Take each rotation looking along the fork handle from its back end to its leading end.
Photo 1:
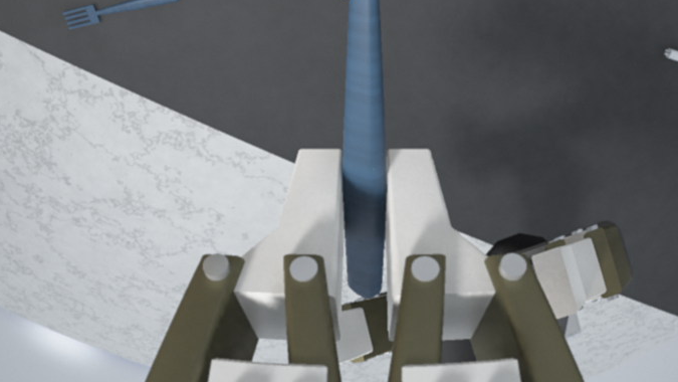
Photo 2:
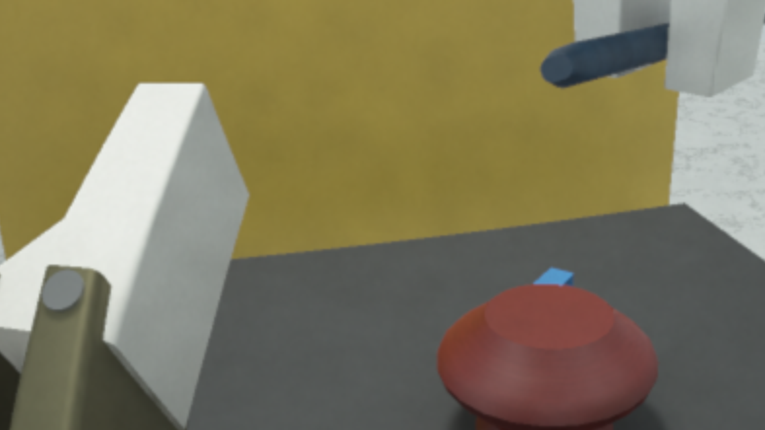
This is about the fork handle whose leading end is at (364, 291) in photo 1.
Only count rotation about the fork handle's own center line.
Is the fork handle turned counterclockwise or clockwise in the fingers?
Clockwise
